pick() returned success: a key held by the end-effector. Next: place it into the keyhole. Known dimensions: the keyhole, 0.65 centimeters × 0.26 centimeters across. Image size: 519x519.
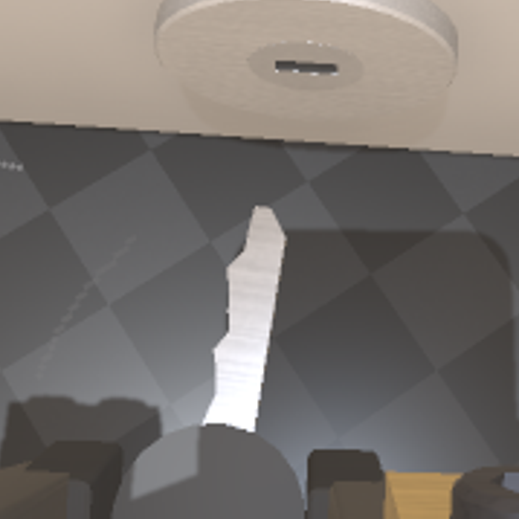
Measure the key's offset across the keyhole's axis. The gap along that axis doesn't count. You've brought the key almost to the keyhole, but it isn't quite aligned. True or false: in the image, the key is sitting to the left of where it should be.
True
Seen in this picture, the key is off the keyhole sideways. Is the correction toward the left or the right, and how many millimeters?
Toward the right, 3.4 mm
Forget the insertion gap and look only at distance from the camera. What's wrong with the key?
Too far from the camera.
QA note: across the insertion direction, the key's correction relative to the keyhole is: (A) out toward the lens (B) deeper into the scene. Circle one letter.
A
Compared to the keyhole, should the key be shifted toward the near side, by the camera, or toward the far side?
Toward the near side, 14.8 mm.
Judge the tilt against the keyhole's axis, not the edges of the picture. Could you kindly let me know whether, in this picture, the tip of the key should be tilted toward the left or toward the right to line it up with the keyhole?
The tip should be tilted toward the left.
